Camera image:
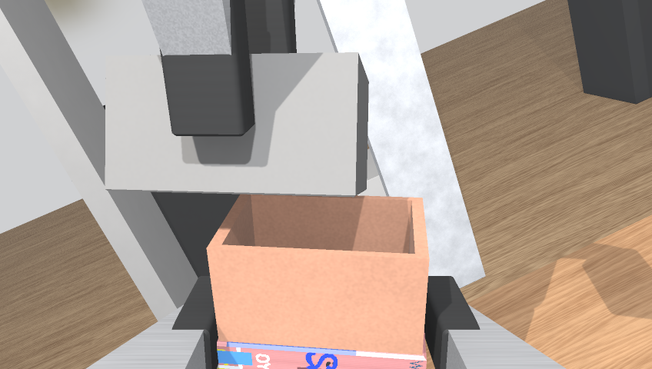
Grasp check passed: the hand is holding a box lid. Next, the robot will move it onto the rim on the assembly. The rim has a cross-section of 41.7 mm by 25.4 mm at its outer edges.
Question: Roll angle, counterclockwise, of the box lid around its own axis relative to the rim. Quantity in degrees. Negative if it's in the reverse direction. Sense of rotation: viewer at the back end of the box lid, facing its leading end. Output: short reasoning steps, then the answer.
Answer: Across its leading end, its midline runs from (144, 187) to (361, 193)
Matched to the rim, that would run from (143, 187) to (362, 193)
So it's rolled about 1° clockwise
Answer: -1
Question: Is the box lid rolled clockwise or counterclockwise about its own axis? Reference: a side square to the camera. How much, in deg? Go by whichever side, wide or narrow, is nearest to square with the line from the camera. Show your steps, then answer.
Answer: Across its leading end, its midline runs from (144, 187) to (361, 193)
Square to the camera, that would run from (133, 189) to (359, 191)
So it's rolled about 16° clockwise
Answer: 16 deg clockwise
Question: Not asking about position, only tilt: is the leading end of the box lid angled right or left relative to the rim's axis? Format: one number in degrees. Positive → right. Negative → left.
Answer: -4
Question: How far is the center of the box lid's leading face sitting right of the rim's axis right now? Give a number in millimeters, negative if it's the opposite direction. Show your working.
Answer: Leading end at (249, 190), rim at (323, 220)
Gap along the axis ≈ 6.2 mm
Pushed straight on, it lands at (252, 217)
Its miss has a component of 71.0 px left
Scale that way ≈ 4.79 px/mm
Offset = 71.0 / 4.79 = 14.8 mm
Answer: -14.8
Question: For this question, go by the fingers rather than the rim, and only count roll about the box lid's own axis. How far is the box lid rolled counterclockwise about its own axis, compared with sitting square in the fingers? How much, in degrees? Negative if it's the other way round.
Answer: 0
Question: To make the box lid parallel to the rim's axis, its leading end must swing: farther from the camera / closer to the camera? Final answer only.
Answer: Farther
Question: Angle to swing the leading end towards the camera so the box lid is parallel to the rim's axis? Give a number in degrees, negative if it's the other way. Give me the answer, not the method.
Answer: -22
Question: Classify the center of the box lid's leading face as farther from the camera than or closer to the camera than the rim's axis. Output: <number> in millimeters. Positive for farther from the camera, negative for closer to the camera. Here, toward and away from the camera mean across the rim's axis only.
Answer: +3.6
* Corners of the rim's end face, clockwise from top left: (241, 191), (422, 197), (429, 258), (206, 248)
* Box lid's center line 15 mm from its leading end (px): (250, 117)
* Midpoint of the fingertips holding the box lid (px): (247, 104)
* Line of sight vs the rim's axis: 62 deg
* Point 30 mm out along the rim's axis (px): (320, 76)
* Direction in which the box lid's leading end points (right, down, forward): [-0.02, 1.00, 0.03]
